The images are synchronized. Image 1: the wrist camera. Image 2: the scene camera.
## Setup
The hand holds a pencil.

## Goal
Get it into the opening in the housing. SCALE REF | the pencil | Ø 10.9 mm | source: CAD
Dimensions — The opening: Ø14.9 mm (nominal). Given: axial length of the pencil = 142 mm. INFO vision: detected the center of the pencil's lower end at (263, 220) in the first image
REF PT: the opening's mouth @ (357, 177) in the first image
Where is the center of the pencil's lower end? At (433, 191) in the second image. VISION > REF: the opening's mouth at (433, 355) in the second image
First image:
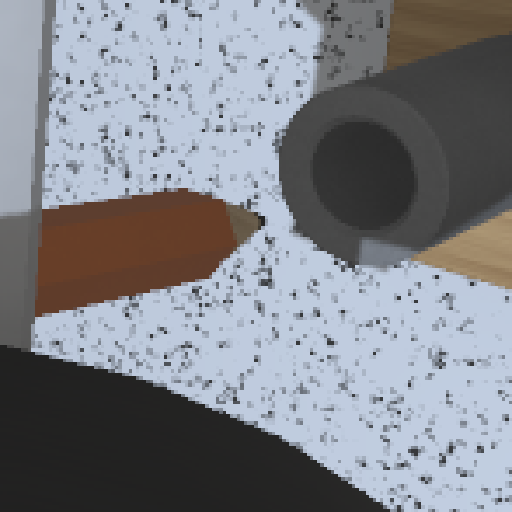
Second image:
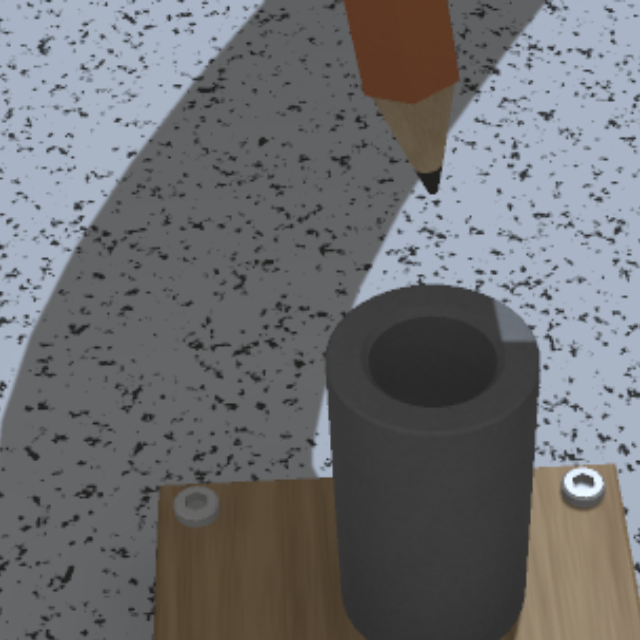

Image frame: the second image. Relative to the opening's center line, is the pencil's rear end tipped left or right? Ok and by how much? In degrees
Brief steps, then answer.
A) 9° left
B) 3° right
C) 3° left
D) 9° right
Leading end at (433, 191)
10 mm back along its center line: (417, 110)
If it were straight, that would be at (433, 111)
The difference has a component of 15.3 px left
At about 9.99 px/mm, that's 15.3 / 9.99 = 1.5 mm
Its rear end leans asin(1.5 / 10) = 9° that way, so its leading end points right
Final answer: A

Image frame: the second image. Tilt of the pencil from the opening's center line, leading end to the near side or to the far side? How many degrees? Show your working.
If it were straight, the pencil would be seen about 51° from end-on
It's seen about 53° from end-on
Its rear end leans 53 - 51 = 2° to the far side, so its leading end points to the near side
Final answer: near side, 2°

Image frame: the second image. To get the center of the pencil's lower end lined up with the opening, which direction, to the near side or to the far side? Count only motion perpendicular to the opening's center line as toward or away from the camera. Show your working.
The second image: leading end at (433, 191), opening at (433, 355)
The first image: leading end at (263, 220), opening at (357, 177)
Let g be the gap along the axis, d the offset away from the second image's camera, and s the offset to the right in the second image
s ≈ 0.0 mm
In the second image it looks 16.9 mm out along the axis: 0.72 g + 0.69 d = 16.9
In the first image it looks 12.0 mm out along the axis: 0.55 g - 0.66 d + 0.51 s = 12.0
Solving: g = 22.7 mm, d = 0.8 mm
Final answer: near side
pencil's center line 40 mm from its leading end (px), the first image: (57, 259)
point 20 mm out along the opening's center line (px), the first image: (269, 212)
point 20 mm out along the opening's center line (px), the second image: (432, 217)
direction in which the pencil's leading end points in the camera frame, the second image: [0.11, 0.62, 0.77]
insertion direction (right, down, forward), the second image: [-0.04, 0.61, 0.79]
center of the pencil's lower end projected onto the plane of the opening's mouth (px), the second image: (433, 349)
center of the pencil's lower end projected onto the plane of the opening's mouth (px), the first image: (364, 179)
